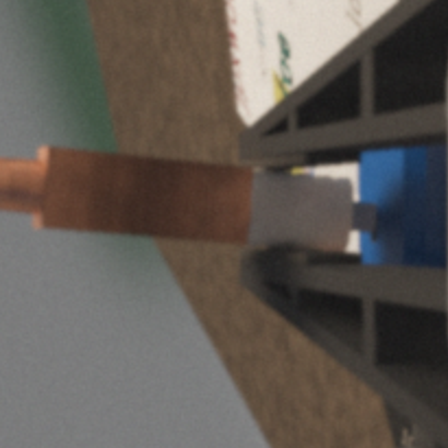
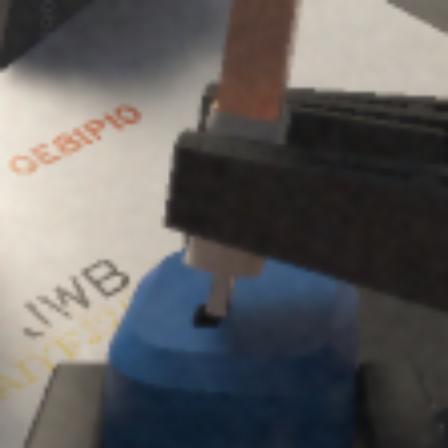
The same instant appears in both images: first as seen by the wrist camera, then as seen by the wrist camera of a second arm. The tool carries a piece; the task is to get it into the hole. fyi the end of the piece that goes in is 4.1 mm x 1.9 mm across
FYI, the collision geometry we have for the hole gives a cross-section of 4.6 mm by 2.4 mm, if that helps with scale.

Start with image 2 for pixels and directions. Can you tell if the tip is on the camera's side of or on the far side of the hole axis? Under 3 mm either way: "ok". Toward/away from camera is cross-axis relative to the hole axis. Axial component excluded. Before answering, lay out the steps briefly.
Image 2: tip at (218, 307), hole at (207, 315)
Image 1: tip at (372, 217), hole at (373, 224)
Let g be the gap along the axis, d the offset away from image 2's camera, and s the offset to the right in image 2
s ≈ 1.0 mm
In image 2 it looks 0.7 mm out along the axis: 0.9 g + 0.43 d = 0.7
In image 1 it looks -0.9 mm across the axis (down is positive): -0.99 d - 0.12 s = -0.9
Solving: g = 0.4 mm, d = 0.8 mm
Final answer: ok
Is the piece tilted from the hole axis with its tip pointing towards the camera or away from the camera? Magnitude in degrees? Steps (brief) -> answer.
If it were straight, the piece would be seen about 65° from end-on
It's seen about 69° from end-on
Its back end leans 69 - 65 = 4° away from the camera, so its tip points towards the camera
Final answer: towards, 4°
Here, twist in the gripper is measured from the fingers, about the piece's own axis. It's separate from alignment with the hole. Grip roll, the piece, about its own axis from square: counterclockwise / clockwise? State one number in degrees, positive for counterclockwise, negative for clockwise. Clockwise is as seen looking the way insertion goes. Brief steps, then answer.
Across its tip, its midline runs from (208, 305) to (229, 309)
Square in the fingers, that would run from (208, 305) to (229, 309)
So it's rolled about 0°
Final answer: 0
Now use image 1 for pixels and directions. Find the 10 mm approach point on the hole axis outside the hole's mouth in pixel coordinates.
(302, 225)
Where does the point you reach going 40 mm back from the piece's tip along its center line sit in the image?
(82, 191)
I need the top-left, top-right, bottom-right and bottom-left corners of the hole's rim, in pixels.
(370, 207), (376, 207), (376, 241), (370, 241)
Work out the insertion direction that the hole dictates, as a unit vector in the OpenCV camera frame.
[0.97, -0.02, 0.24]
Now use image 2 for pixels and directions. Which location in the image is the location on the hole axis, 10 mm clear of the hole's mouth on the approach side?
(210, 209)
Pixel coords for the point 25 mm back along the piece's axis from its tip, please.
(262, 37)
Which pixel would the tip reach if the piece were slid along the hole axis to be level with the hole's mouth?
(218, 312)
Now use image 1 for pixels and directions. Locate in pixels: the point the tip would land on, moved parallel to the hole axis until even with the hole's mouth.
(375, 217)
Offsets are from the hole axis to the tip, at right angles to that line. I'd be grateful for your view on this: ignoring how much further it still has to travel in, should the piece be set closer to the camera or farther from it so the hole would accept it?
farther
